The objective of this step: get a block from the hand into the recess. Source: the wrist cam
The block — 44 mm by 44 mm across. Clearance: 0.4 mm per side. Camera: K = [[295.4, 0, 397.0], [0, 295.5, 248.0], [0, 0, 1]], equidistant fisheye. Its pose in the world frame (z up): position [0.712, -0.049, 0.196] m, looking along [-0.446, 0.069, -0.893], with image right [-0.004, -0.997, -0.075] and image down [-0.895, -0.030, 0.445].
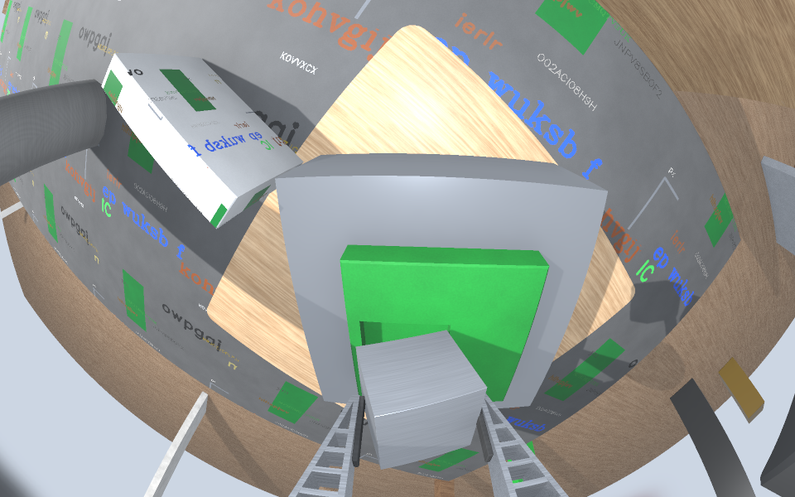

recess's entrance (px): [404, 354]
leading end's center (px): [402, 371]
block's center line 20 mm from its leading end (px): [415, 400]
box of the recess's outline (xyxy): [359, 321, 450, 381]
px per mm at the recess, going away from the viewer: 1.3
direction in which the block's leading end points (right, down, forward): [-0.27, -0.35, 0.90]
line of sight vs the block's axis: 48 deg
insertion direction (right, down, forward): [0.08, -0.44, 0.89]
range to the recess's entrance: 16.1 cm
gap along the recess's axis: 12 mm
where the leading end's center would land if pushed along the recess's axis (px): [404, 355]
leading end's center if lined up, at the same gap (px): [403, 371]
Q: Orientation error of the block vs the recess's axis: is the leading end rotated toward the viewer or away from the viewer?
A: away
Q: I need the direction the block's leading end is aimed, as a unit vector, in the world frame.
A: [-0.09, 0.34, -0.94]
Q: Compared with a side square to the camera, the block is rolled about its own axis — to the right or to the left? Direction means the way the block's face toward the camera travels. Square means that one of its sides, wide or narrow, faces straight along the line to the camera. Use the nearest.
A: right
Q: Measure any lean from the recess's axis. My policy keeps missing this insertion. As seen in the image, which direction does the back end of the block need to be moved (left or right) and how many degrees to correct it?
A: Left, 20 degrees
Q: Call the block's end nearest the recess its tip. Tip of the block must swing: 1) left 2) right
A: 2
